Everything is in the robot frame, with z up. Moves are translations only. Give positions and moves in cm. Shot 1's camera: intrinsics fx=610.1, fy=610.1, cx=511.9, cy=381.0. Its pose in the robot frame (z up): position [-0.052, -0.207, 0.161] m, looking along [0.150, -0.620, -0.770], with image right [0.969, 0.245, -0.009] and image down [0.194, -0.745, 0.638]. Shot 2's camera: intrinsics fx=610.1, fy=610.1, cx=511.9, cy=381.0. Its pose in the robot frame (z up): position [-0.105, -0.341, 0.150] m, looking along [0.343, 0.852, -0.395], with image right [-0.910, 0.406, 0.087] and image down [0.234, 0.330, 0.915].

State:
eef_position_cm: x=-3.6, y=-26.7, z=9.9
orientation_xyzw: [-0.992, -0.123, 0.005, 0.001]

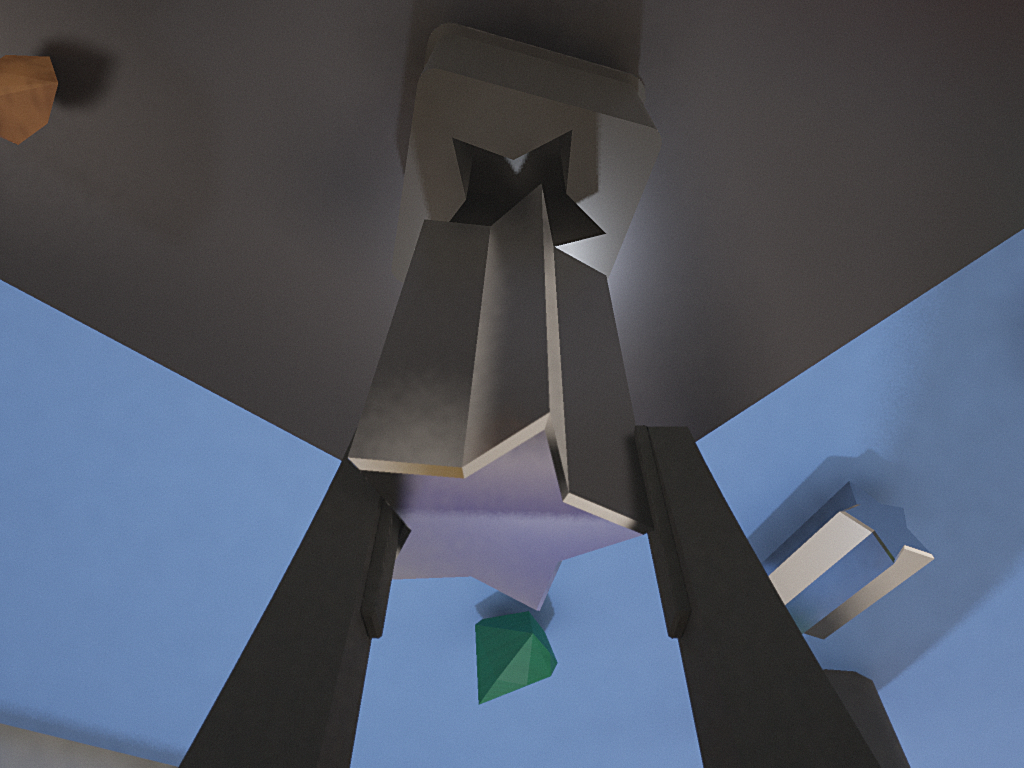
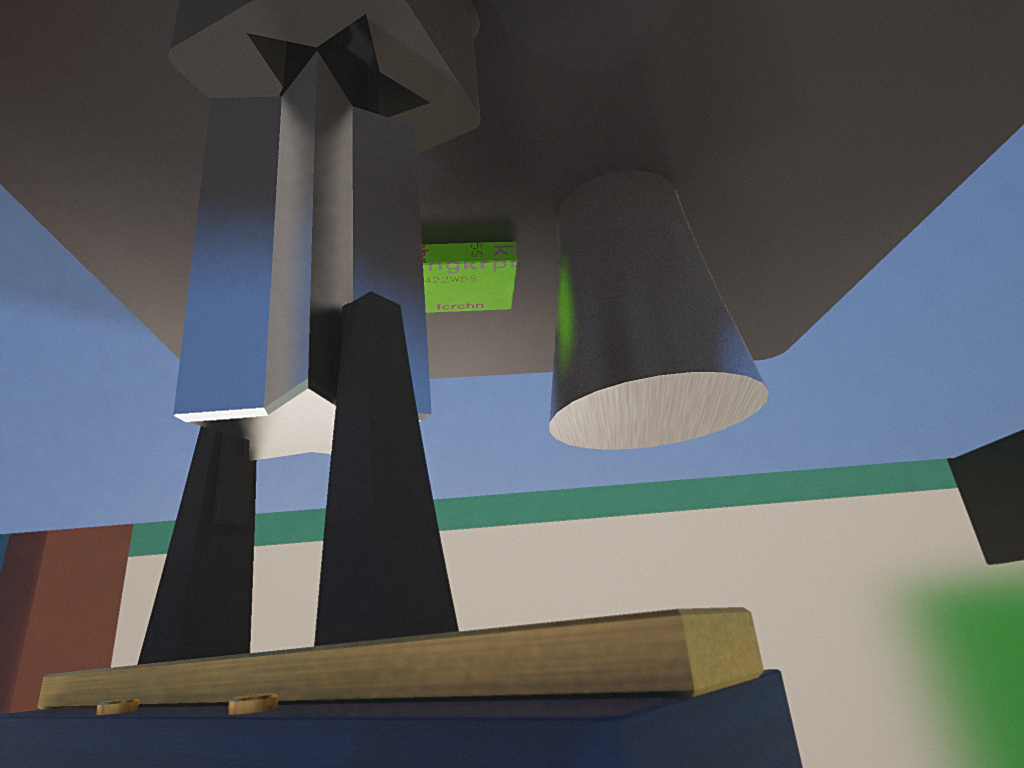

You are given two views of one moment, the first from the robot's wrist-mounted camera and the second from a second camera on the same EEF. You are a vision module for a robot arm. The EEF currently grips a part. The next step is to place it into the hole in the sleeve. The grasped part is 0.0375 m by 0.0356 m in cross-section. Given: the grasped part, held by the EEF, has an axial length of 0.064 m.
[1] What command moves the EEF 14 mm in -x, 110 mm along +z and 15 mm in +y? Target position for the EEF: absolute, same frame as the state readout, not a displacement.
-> x=-5.0, y=-25.2, z=20.9
